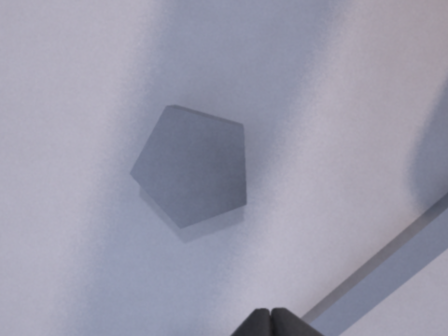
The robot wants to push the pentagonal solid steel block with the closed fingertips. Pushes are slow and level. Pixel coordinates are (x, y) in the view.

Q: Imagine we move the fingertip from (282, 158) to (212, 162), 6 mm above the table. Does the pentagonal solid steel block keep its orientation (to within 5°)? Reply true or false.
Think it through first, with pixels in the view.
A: In the view, it goes mostly left.
The center of mass is at (196, 165).
The push's line passes through the center of mass.
Pushing left, through the center of mass, slides it with almost no turn.
Answer: true
